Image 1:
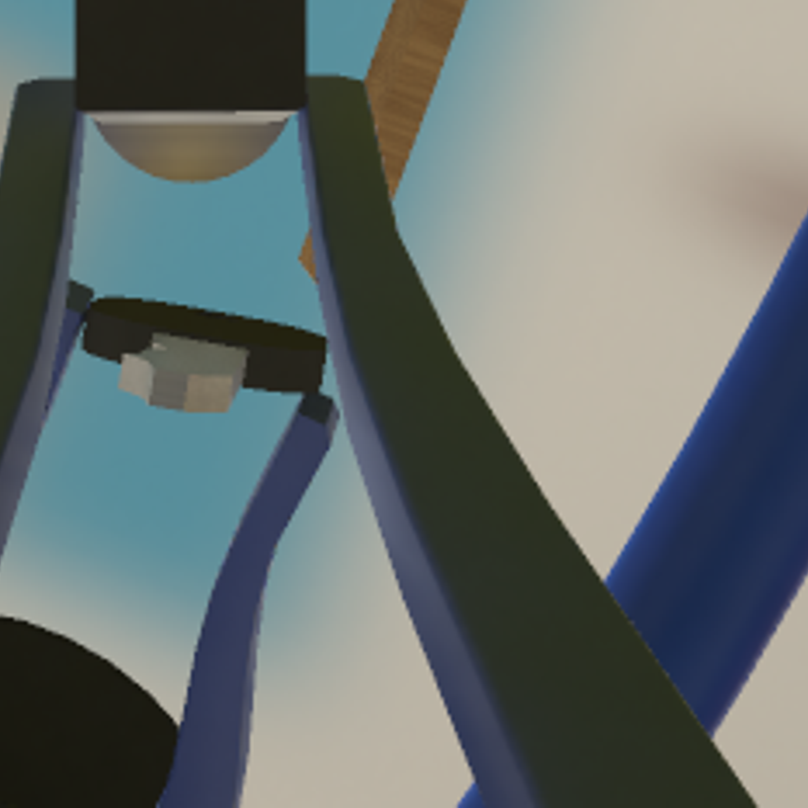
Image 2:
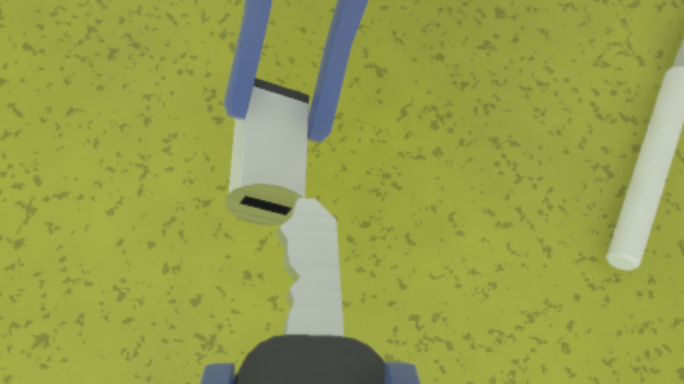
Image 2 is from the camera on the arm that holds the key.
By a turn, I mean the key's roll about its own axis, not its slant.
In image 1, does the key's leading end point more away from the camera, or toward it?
Toward
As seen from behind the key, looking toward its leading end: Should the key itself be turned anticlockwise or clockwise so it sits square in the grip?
Anticlockwise
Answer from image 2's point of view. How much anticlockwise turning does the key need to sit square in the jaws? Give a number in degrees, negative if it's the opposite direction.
14
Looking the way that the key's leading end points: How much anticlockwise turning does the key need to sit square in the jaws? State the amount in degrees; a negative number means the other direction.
14
